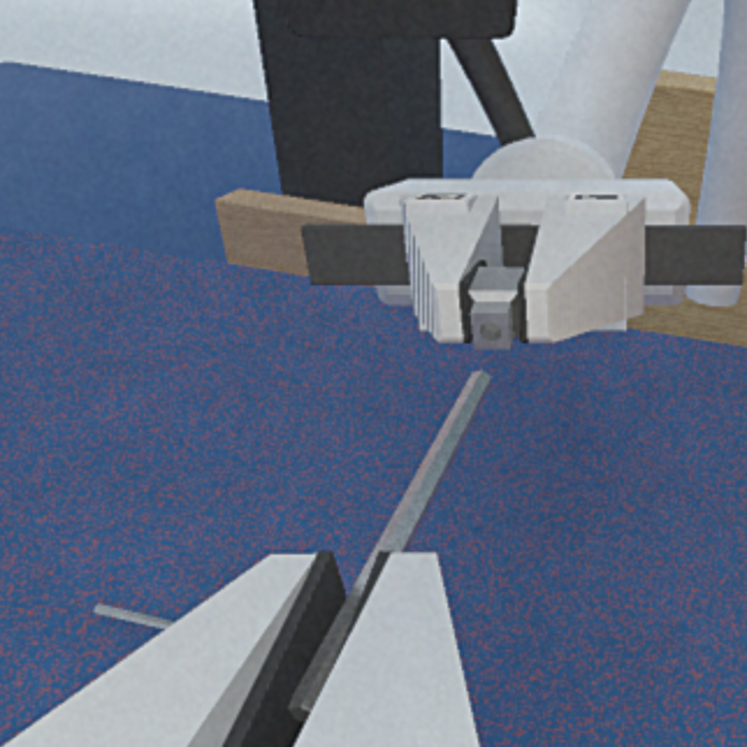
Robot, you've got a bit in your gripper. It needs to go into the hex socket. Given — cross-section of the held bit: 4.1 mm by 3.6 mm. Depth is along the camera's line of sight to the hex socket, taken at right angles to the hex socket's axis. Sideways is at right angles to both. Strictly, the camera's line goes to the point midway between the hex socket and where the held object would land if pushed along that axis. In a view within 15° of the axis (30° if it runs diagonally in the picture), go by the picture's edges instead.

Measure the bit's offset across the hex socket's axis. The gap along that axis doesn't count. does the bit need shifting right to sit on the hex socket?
no
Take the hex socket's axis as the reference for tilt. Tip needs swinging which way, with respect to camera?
Away from the camera.
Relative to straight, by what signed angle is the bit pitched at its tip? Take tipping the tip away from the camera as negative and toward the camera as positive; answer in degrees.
+7°
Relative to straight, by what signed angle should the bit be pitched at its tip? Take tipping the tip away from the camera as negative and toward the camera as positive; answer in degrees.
-7°
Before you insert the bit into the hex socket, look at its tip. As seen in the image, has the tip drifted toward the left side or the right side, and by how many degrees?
The right side, 7 degrees
